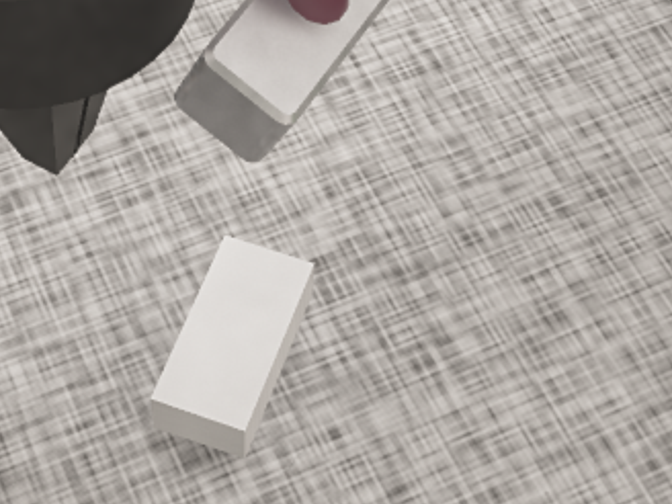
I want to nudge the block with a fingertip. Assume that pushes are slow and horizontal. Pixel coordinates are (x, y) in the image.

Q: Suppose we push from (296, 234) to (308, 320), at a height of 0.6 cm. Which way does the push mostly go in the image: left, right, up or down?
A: down

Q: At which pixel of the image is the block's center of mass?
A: (234, 344)

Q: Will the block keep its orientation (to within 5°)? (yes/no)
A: no
